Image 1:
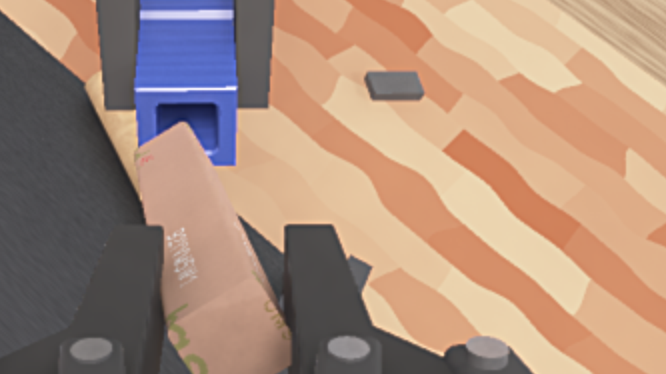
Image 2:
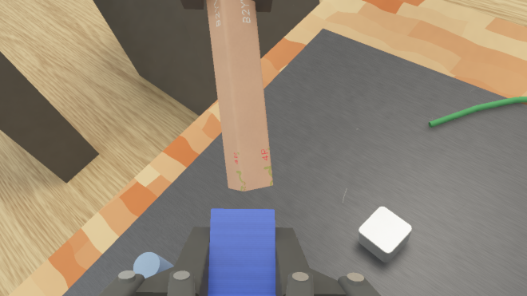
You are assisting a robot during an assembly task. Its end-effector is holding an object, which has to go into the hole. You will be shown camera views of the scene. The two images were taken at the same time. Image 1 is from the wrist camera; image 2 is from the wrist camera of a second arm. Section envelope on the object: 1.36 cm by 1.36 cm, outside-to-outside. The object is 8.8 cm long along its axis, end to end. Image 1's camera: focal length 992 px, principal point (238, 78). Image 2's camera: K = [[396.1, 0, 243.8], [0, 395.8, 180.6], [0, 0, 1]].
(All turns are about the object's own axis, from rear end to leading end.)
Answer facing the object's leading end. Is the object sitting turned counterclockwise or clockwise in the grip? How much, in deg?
30 deg clockwise
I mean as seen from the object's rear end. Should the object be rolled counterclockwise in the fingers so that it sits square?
no
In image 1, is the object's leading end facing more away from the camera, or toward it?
away
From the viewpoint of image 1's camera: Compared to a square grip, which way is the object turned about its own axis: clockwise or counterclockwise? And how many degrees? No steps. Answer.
30 deg counterclockwise
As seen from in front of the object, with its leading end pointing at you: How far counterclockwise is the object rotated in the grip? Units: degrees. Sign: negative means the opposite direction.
-30
